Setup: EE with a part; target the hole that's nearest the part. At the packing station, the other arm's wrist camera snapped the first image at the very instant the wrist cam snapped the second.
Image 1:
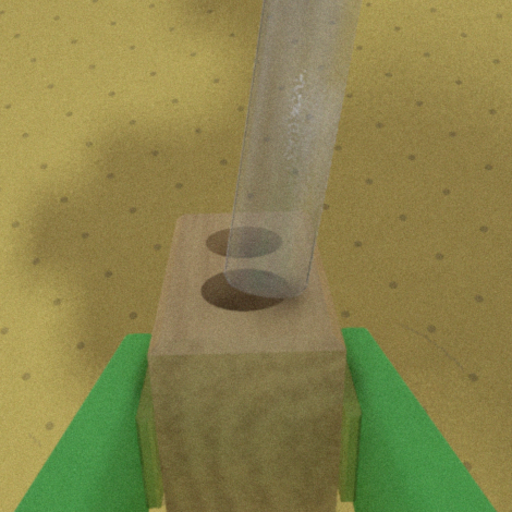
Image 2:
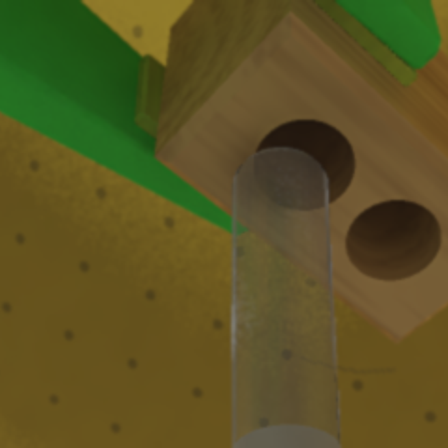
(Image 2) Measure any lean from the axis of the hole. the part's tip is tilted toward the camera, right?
yes

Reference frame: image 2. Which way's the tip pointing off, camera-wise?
Toward the camera.

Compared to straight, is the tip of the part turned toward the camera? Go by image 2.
Yes

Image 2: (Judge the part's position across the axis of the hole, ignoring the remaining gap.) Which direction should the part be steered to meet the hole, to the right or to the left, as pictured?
It should be steered to the right.

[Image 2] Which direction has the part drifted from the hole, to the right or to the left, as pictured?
It has drifted to the left.

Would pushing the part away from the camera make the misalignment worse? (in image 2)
Yes
